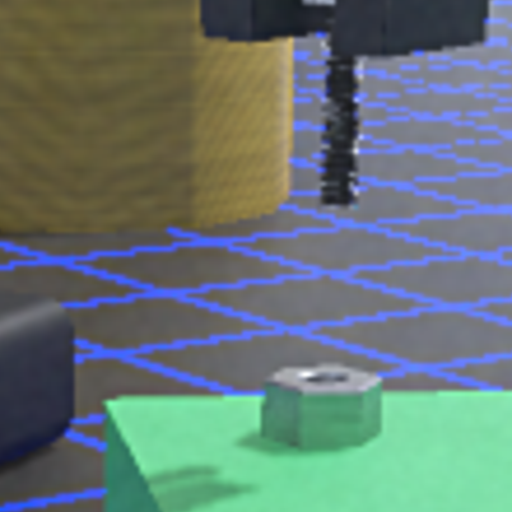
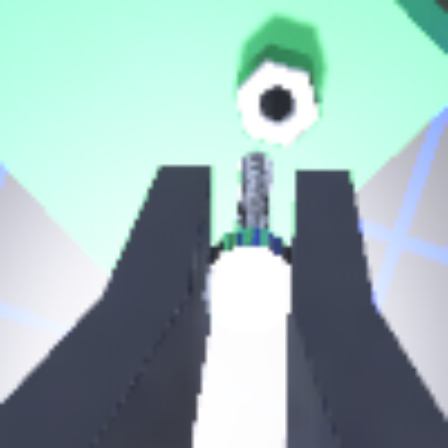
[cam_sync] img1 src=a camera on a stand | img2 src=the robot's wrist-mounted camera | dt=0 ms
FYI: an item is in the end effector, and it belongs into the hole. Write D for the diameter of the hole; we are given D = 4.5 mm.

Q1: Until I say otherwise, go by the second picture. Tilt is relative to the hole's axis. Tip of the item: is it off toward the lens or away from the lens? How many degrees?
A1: Toward the lens, 4°
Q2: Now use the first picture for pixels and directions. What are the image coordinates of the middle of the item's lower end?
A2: (337, 206)
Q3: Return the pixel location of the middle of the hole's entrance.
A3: (322, 377)
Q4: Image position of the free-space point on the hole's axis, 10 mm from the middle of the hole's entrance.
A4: (324, 277)
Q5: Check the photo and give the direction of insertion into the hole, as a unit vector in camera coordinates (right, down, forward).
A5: [-0.04, 0.97, 0.25]
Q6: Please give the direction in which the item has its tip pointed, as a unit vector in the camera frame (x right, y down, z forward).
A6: [-0.05, 0.98, 0.17]
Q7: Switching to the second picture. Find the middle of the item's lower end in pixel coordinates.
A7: (256, 165)
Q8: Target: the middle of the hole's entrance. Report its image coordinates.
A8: (277, 105)
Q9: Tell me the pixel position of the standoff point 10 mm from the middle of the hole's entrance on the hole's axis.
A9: (273, 140)
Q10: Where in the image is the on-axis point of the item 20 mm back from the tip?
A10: (250, 271)
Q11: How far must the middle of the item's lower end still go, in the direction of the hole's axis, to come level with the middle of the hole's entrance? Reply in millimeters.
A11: 17 mm
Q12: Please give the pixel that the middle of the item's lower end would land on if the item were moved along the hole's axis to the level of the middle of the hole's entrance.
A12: (264, 102)
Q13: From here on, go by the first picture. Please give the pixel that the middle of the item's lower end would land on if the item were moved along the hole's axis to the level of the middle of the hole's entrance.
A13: (334, 380)
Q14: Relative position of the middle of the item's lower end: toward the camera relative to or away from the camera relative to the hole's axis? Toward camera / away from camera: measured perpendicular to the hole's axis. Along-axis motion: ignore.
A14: toward
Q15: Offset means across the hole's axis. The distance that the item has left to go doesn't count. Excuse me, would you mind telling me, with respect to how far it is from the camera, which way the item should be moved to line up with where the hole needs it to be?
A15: Farther from the camera
